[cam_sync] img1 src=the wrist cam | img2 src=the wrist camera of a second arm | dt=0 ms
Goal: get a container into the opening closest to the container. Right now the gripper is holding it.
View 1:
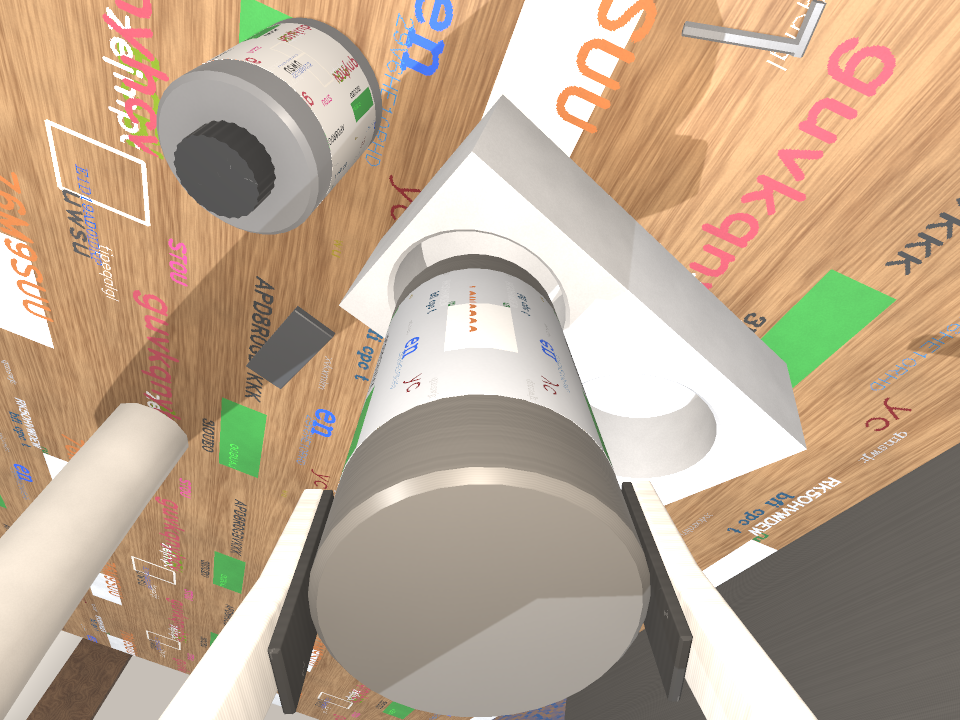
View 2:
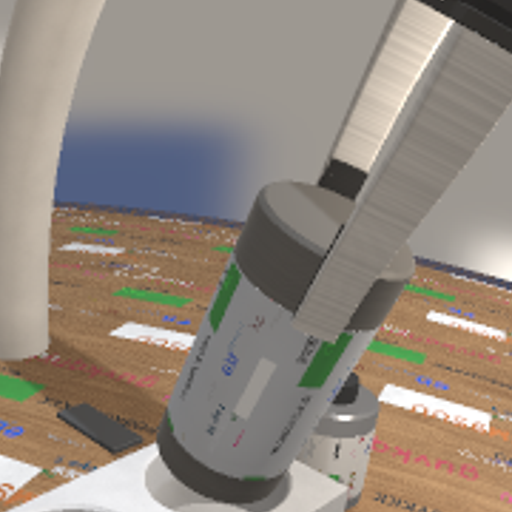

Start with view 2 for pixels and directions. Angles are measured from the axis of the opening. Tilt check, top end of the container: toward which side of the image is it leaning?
Right
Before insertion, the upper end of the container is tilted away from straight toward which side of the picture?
Right
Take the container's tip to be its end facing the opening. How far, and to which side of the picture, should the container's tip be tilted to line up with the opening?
17° to the right
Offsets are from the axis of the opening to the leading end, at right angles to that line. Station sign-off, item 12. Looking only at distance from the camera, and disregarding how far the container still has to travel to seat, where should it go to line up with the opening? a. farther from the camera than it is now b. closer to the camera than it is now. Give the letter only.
a
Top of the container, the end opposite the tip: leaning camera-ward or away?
Camera-ward
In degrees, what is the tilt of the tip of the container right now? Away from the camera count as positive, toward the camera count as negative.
+14°
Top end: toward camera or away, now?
toward
